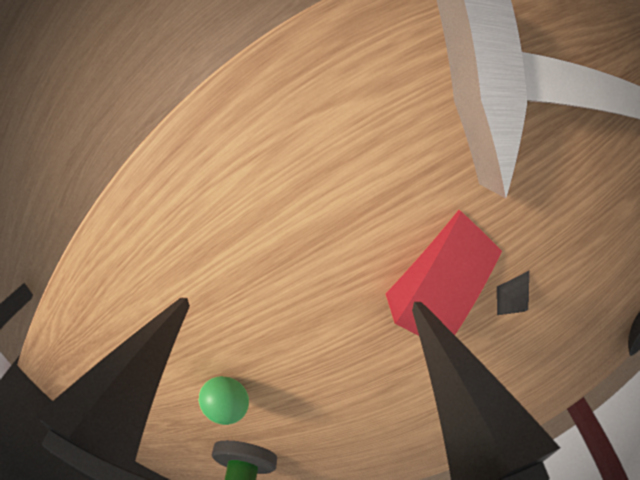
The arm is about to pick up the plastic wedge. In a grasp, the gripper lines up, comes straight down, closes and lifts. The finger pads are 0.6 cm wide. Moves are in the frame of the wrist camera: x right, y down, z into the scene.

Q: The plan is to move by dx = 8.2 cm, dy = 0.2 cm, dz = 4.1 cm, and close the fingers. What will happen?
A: It slips out of the fingers as they lift.

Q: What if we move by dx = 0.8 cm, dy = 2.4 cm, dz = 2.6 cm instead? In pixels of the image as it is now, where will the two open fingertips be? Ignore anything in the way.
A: [227, 336] and [407, 337]

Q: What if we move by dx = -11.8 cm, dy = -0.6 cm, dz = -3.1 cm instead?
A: [3, 277] and [102, 297]
